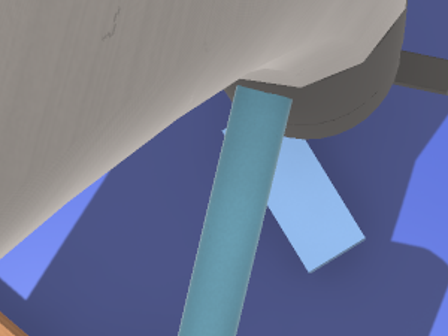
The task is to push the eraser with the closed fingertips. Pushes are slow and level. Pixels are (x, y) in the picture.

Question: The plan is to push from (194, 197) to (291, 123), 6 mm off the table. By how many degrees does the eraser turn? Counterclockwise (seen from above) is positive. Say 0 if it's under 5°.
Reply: -46
